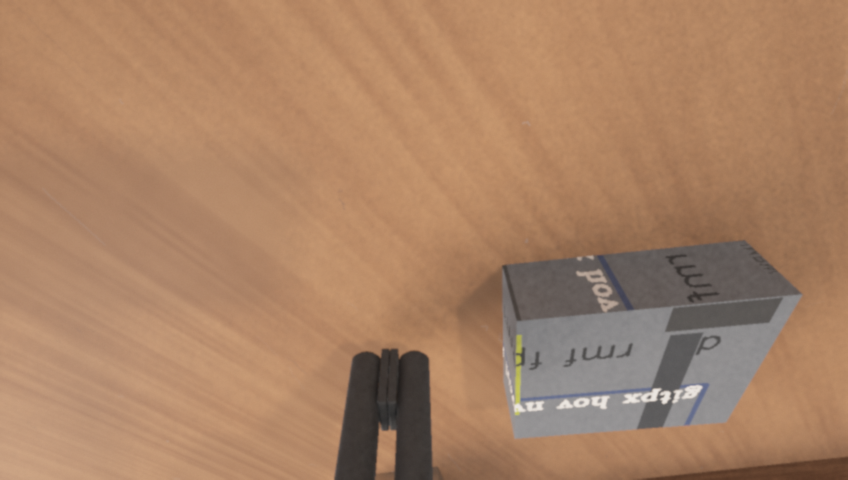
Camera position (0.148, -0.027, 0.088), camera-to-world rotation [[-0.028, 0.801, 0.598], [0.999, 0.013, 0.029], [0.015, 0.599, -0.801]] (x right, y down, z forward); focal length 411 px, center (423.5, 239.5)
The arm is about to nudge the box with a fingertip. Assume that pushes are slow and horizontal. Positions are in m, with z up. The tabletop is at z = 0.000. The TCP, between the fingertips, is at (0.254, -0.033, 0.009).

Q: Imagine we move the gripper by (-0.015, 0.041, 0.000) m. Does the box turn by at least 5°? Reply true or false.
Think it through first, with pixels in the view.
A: The push goes from (391, 362) to (533, 330).
In the view, it goes mostly right.
The center of mass is at (619, 347).
The push's line passes above the center of mass.
Pushing right, above the center of mass, turns it clockwise.
Answer: true
